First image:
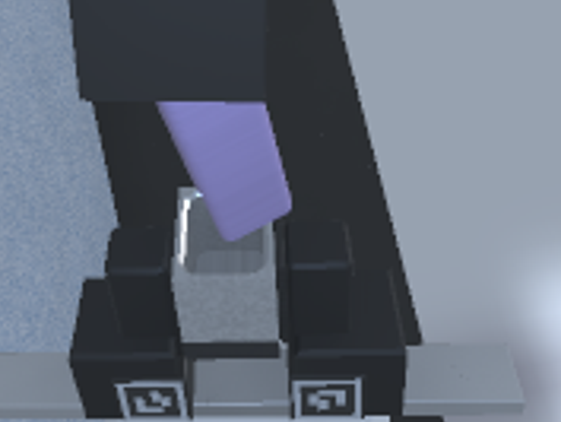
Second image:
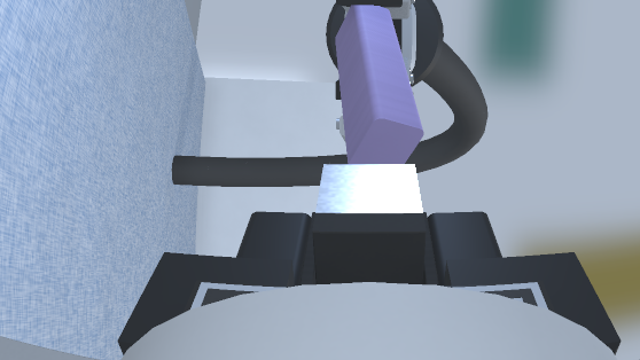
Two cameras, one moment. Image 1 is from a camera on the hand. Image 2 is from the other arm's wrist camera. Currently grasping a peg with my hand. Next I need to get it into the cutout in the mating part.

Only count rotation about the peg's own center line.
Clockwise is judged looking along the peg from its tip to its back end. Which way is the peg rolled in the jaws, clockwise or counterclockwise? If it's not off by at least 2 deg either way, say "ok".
clockwise
